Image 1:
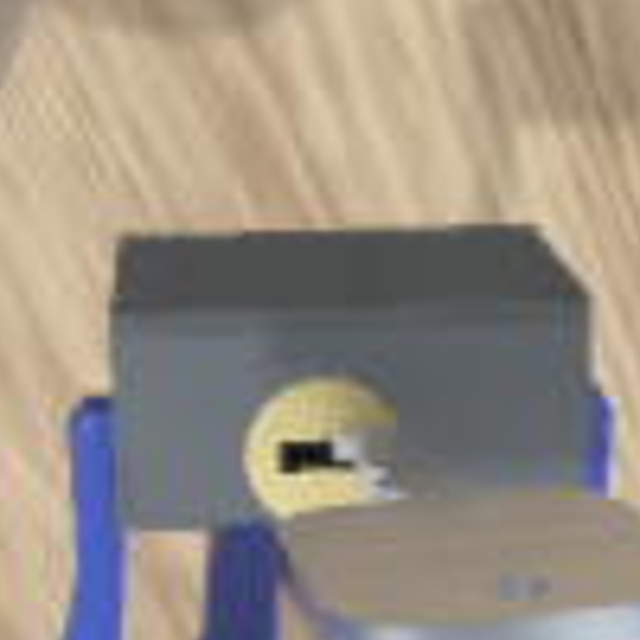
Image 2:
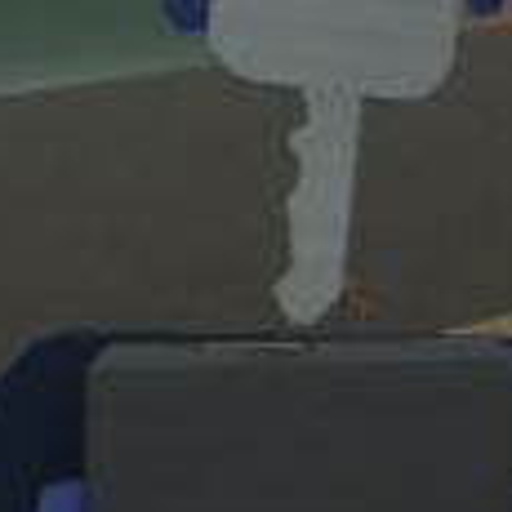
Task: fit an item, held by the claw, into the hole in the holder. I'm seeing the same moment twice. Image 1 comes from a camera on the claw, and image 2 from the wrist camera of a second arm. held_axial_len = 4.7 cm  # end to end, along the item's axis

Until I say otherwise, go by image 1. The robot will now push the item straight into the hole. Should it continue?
No. Tilt the item's tail end 9° to the left, pivoting on its leading end. Shift the item 3.2 mm to the left and 1.8 mm away from the viewer. Then slide it straight in.

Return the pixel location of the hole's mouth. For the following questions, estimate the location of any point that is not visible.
[324, 455]

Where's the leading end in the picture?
[360, 433]

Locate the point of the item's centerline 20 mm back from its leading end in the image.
[424, 505]

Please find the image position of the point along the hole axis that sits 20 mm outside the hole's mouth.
[343, 542]

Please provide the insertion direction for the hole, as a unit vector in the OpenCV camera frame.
[-0.02, -0.12, 0.99]

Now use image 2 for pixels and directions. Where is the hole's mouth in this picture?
[272, 345]

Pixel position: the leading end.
[299, 323]

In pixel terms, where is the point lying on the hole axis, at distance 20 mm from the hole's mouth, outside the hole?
[268, 134]

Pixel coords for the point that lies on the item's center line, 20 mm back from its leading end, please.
[322, 119]

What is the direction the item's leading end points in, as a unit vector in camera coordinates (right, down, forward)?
[-0.13, 0.98, -0.15]

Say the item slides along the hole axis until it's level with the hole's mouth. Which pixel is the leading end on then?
[299, 344]

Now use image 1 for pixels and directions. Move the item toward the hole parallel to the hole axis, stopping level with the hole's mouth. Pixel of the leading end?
[358, 425]

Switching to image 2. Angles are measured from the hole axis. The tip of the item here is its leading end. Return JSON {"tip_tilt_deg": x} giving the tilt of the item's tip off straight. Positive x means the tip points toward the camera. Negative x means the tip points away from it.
{"tip_tilt_deg": 3}

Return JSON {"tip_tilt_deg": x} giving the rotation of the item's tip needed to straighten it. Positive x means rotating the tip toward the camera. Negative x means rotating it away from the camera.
{"tip_tilt_deg": -3}
